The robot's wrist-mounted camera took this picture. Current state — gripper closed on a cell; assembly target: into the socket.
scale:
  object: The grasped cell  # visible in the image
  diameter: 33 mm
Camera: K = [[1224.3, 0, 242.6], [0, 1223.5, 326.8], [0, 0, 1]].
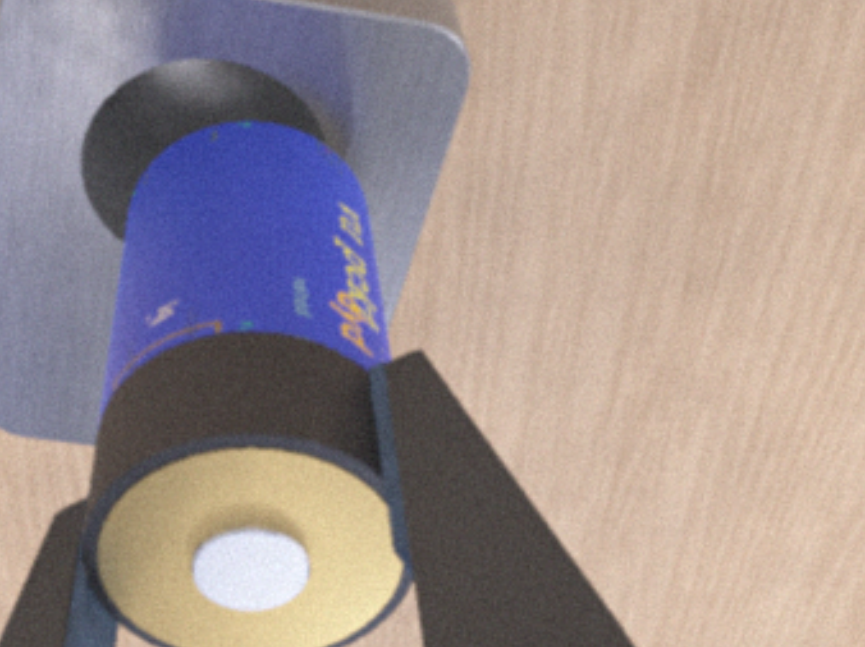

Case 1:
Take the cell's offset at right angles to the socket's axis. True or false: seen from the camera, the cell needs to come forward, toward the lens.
True

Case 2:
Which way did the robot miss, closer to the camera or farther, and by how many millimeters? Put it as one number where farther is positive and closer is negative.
+4.5 mm

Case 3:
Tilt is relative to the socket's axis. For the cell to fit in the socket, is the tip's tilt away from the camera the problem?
Yes

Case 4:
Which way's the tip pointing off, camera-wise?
Away from the camera.
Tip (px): (248, 228)
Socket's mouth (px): (205, 171)
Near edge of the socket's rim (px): (206, 58)
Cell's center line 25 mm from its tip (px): (249, 338)
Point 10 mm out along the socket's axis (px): (203, 212)
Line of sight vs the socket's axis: 33°
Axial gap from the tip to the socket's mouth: 7.0 mm
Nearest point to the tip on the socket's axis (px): (203, 199)
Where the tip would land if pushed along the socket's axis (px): (248, 200)
